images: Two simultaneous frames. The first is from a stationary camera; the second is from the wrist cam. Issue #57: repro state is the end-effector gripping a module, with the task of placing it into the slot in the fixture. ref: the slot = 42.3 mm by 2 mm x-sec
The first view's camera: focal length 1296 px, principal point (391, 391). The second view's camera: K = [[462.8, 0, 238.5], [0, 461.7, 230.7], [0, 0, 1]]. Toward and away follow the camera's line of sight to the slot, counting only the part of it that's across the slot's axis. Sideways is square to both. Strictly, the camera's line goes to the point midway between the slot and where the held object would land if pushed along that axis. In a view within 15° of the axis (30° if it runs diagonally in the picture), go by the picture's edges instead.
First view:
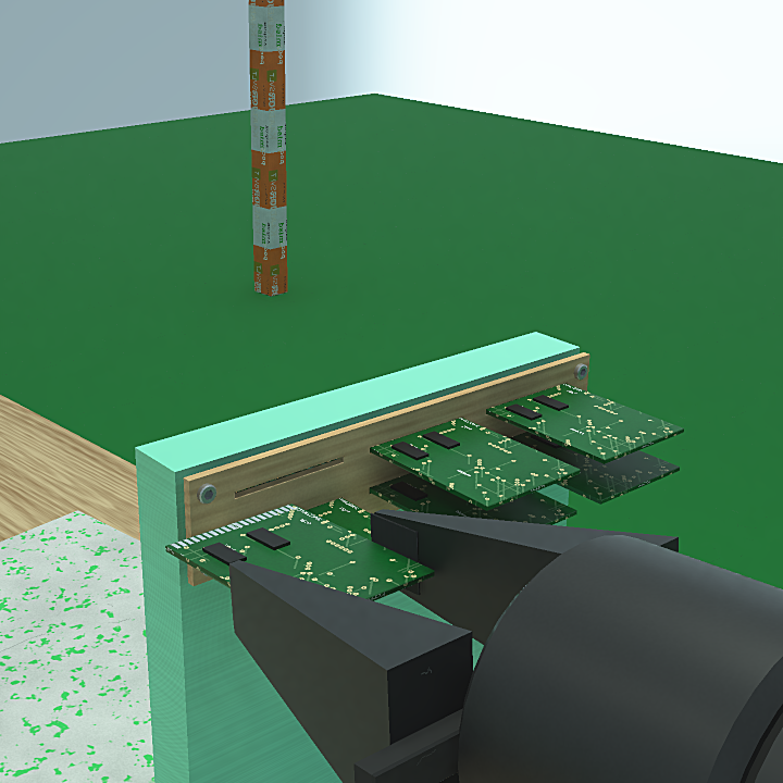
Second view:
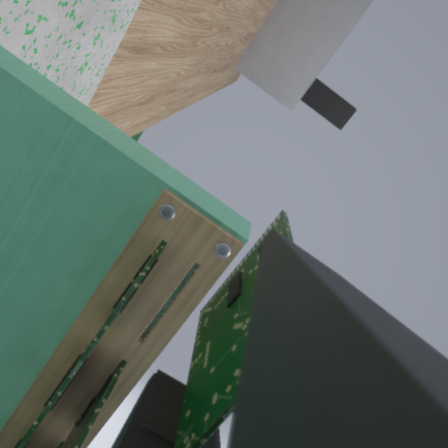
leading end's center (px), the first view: (230, 526)
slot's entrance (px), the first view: (290, 477)
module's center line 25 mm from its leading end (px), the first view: (284, 554)
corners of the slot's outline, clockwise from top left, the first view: (235, 492), (343, 456), (343, 462), (235, 498)
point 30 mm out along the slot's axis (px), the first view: (351, 510)
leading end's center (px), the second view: (241, 263)
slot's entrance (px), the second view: (167, 304)
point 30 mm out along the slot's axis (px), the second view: (146, 346)
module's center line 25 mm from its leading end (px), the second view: (240, 304)
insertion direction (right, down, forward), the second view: [0.08, -0.31, 0.95]
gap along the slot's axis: 29 mm
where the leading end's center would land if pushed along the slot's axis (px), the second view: (247, 233)
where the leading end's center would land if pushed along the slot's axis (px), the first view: (174, 490)
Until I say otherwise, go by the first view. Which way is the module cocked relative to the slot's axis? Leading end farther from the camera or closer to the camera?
farther
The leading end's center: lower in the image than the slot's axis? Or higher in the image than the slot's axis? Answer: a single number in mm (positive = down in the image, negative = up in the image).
21
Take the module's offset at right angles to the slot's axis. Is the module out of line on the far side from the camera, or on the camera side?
On the camera side, 37 mm.
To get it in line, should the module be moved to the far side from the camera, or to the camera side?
To the far side from the camera, 37 mm.
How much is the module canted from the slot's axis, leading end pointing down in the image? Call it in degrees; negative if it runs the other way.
3.3
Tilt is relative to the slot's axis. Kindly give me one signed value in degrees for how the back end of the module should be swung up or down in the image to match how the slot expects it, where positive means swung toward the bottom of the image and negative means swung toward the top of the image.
+3.3°
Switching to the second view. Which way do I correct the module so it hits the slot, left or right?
left
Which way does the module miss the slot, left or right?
right
